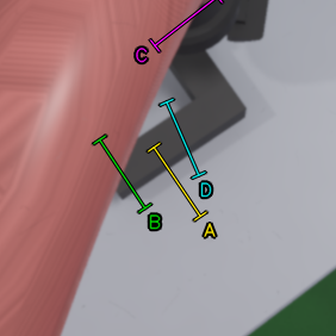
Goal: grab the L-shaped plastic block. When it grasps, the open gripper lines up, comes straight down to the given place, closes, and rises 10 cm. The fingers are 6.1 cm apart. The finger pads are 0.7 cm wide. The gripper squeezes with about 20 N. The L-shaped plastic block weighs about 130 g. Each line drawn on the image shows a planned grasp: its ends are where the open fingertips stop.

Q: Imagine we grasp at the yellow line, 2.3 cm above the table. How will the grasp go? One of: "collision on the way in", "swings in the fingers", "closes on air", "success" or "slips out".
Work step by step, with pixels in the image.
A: Open fingertips: (154, 147) and (200, 216)
Way in: a finger hits the L-shaped plastic block at (155, 140).
Answer: collision on the way in
